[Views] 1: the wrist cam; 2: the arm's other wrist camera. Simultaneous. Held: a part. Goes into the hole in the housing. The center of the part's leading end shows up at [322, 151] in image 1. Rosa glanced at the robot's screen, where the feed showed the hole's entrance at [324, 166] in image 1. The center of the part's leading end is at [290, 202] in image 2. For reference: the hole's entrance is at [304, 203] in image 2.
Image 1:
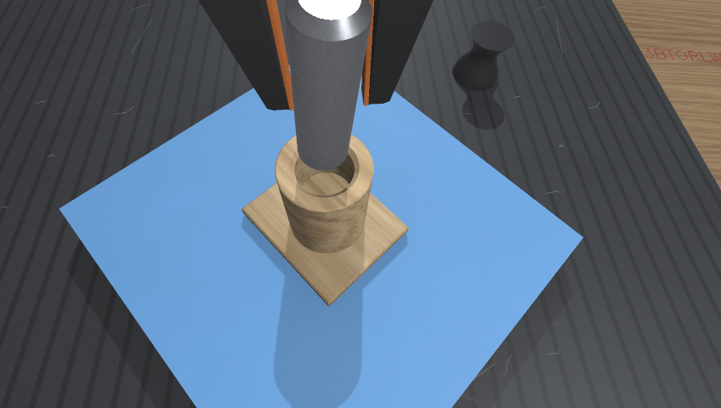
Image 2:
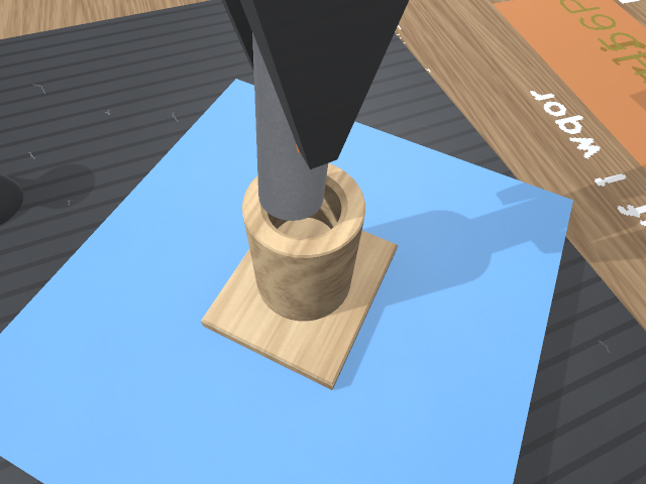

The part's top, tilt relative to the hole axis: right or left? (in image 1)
right
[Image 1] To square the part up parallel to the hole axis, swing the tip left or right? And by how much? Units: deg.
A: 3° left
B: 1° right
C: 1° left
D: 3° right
D
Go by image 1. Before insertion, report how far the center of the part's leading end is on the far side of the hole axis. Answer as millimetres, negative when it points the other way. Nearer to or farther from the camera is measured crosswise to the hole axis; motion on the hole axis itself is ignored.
3.2
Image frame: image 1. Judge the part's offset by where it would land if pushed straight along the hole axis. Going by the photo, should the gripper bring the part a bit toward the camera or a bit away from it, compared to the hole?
A bit toward the camera, 3.2 mm.
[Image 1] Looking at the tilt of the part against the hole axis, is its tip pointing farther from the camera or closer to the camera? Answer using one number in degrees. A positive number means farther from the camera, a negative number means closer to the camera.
5
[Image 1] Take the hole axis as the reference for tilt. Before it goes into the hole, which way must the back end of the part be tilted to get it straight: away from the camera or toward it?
The back end must be tilted 5° away from the camera.
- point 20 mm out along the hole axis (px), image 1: [321, 119]
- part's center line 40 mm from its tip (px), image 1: [327, 32]
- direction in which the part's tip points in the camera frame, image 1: [-0.10, 0.36, 0.93]
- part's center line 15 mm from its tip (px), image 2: [293, 148]
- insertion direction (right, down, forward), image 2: [-0.04, 0.52, 0.85]
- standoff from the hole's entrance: 2.5 mm
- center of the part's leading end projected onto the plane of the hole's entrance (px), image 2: [291, 209]
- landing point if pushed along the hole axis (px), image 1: [323, 156]
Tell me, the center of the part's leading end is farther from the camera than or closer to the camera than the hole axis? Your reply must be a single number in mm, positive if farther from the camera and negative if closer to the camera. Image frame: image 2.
-1.4
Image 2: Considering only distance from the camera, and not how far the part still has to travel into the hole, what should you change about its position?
Move it farther from the camera
